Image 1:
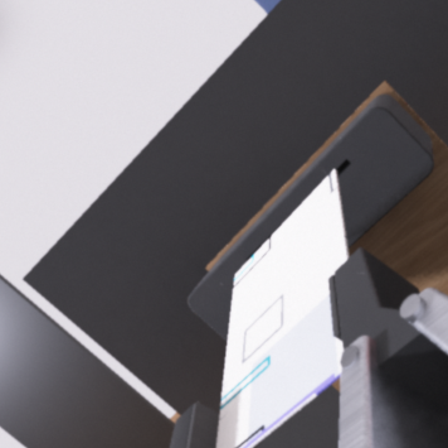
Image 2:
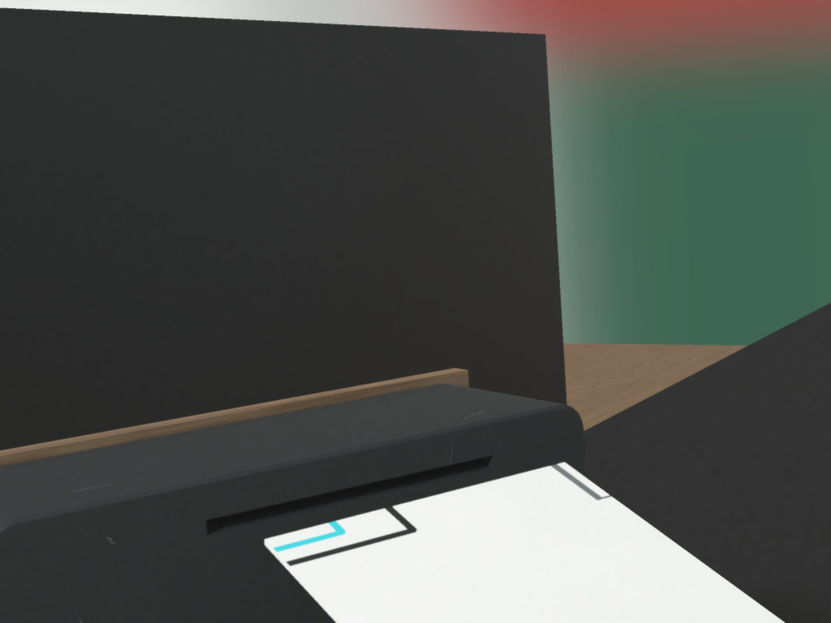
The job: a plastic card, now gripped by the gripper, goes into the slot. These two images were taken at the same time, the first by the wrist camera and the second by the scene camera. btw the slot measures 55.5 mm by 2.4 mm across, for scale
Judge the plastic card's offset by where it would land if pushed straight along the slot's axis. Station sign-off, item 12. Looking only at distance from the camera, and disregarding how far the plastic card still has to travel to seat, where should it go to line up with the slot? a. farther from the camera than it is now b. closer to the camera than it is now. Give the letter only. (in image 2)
a

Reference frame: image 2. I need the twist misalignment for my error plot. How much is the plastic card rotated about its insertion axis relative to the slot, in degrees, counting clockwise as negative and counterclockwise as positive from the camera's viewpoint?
2.3°

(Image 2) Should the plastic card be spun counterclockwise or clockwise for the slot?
Clockwise

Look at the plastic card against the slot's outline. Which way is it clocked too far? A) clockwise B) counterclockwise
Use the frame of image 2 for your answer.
B

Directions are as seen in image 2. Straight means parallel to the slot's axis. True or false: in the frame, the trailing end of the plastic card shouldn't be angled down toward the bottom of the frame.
True

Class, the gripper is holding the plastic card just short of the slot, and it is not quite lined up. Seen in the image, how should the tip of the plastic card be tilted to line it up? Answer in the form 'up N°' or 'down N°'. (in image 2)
down 16.7°

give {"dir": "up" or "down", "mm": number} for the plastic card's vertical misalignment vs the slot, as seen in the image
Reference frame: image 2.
{"dir": "up", "mm": 2}

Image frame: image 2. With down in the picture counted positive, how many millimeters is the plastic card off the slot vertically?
-2 mm
